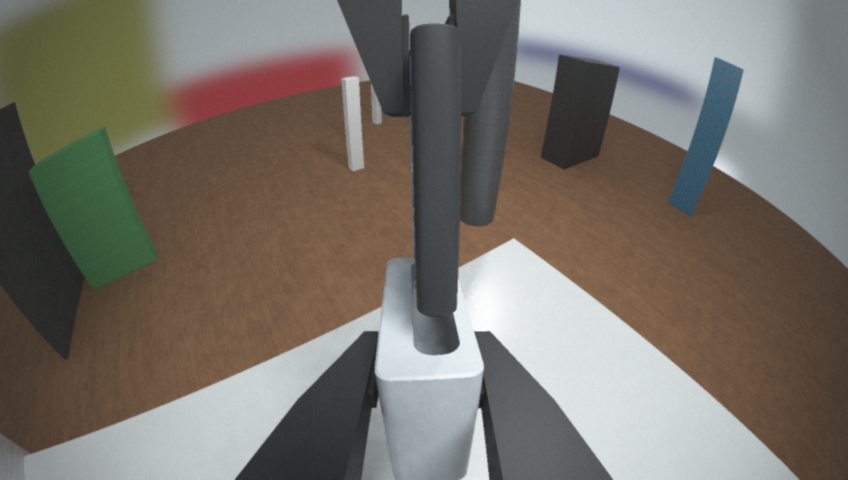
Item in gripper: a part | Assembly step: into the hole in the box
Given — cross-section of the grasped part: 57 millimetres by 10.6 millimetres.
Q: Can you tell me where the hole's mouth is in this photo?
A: (430,297)

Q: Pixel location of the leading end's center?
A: (430,268)

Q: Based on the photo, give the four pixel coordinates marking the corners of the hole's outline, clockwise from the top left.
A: (410,261), (441,260), (462,353), (413,356)

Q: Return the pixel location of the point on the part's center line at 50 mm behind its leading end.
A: (429,111)

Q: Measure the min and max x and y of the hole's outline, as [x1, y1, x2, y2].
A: [410, 260, 462, 356]

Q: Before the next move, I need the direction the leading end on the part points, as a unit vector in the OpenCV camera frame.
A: [0.02, 0.93, 0.36]

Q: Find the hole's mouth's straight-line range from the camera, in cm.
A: 11.1 cm

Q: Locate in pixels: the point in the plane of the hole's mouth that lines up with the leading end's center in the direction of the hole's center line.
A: (431,296)

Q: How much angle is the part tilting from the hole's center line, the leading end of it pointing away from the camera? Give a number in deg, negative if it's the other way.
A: 0

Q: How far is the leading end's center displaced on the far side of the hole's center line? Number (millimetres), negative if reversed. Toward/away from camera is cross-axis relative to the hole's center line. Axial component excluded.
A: +1

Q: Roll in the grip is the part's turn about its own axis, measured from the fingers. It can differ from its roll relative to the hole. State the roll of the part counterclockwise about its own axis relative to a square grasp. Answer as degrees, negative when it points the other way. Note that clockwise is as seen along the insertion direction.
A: -1
